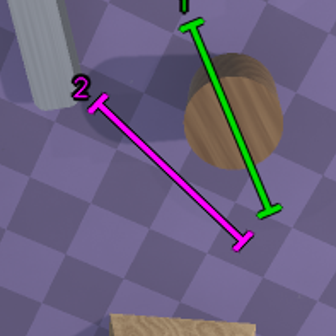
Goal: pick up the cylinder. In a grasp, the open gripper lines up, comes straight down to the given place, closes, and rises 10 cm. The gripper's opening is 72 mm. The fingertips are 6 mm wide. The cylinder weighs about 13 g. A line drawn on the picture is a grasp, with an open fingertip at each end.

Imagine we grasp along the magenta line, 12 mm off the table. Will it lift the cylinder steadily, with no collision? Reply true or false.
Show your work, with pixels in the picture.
Open fingertips: (98, 103) and (243, 241)
Way in: clear.
Between the pads: nothing. They close 14 mm to the side of it.
Answer: false
